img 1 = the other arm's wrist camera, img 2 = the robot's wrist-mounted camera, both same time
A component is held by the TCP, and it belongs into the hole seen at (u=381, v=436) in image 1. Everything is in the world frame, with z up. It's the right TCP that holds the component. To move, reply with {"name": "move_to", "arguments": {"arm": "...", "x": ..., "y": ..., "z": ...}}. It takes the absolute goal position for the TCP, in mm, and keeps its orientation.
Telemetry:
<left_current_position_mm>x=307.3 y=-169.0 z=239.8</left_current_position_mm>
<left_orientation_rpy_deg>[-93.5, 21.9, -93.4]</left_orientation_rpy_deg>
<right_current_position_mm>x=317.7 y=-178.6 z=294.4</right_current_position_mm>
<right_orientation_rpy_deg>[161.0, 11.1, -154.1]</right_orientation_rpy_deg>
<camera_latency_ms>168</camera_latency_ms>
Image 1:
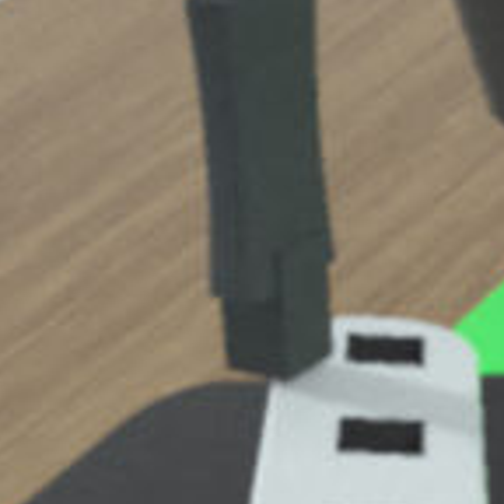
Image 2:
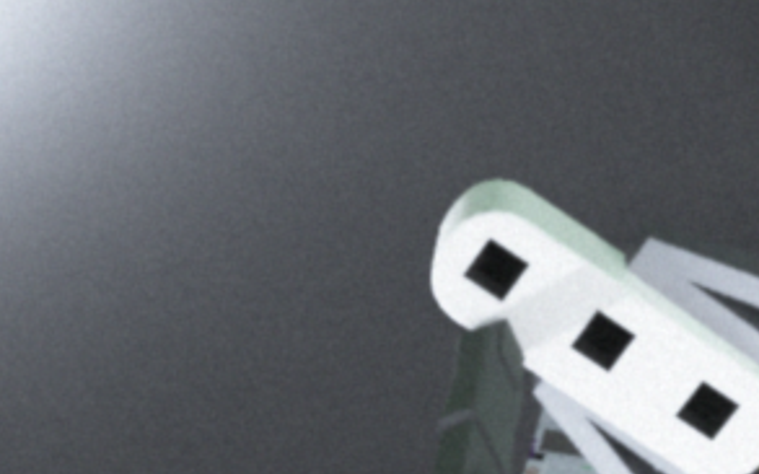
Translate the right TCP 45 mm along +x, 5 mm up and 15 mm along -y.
{"name": "move_to", "arguments": {"arm": "right", "x": 362.7, "y": -193.6, "z": 299.4}}

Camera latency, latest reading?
168 ms
